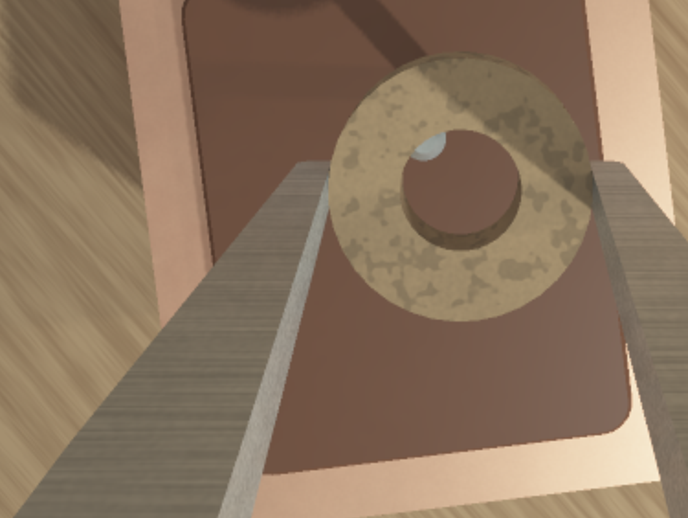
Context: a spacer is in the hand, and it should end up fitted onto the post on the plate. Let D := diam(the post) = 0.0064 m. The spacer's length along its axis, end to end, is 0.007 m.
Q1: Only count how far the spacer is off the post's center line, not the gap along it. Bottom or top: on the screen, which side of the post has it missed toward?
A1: bottom
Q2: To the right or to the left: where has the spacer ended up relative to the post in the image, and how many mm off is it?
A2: To the right, 5 mm
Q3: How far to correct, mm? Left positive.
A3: 5 mm
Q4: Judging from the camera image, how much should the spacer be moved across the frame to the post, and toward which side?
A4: 5 mm toward the left
